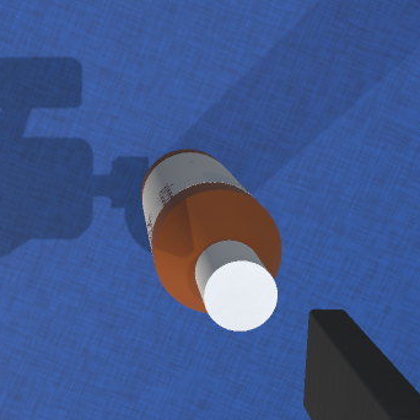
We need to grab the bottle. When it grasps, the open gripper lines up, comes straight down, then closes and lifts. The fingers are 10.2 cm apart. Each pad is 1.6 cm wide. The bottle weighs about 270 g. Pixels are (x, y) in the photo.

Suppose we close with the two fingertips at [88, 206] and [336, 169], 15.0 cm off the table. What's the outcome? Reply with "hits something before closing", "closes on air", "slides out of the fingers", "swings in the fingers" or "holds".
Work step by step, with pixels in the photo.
Way in: clear.
Between the pads: nothing. They close 1.6 cm to the side of it.
Answer: closes on air
